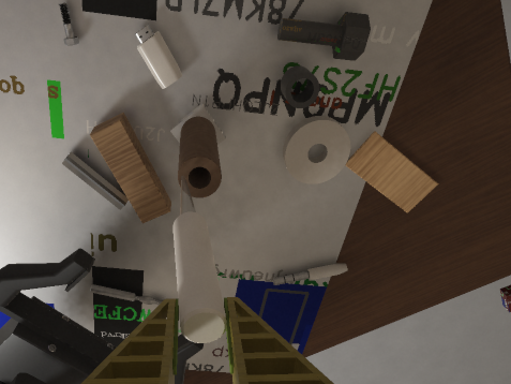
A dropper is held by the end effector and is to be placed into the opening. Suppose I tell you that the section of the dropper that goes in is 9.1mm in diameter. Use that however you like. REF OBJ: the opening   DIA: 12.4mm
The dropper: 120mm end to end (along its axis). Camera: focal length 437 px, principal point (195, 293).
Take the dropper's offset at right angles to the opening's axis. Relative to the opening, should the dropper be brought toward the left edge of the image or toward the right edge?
It should be brought toward the right edge.
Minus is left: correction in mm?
8.9 mm
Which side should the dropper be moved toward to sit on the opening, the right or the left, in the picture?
right
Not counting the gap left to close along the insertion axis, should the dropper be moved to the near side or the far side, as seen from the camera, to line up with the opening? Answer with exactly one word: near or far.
far
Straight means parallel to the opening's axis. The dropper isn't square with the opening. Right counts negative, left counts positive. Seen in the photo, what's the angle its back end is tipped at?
-4°
